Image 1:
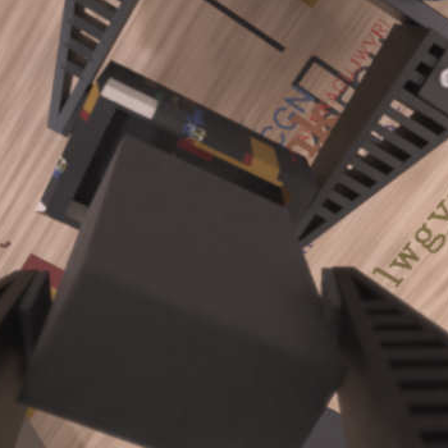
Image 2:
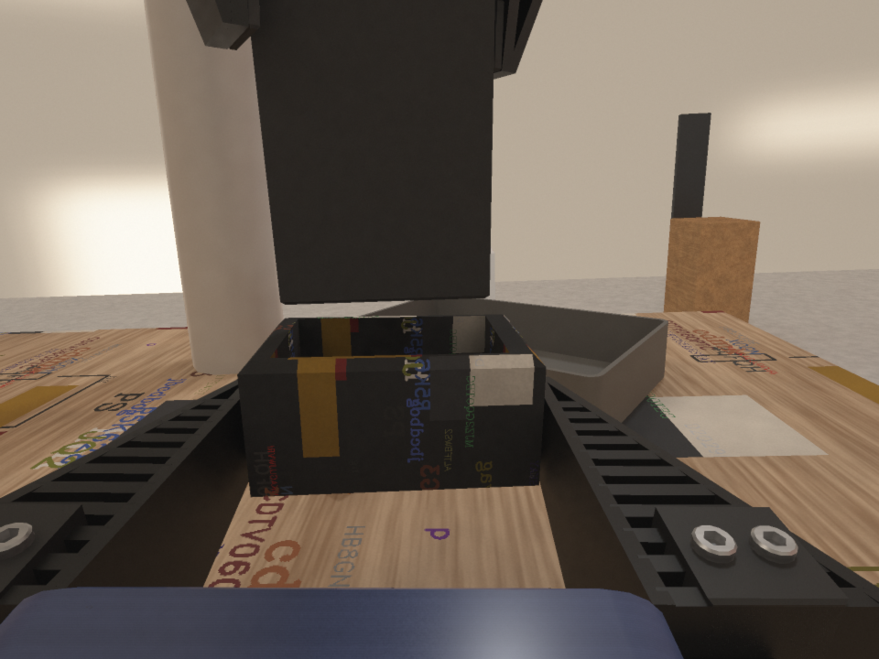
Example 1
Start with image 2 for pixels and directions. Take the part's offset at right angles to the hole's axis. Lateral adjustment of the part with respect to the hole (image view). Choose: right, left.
Right
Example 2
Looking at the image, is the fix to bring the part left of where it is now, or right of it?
The fix is to bring it right.
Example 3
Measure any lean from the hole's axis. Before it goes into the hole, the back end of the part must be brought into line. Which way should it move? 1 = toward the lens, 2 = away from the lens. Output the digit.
2
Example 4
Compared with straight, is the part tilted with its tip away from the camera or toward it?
It's tilted with its tip away from the camera.
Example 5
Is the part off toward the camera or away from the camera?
toward the camera
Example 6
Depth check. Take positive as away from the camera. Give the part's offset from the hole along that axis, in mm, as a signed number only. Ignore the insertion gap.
-2
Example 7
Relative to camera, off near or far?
Near
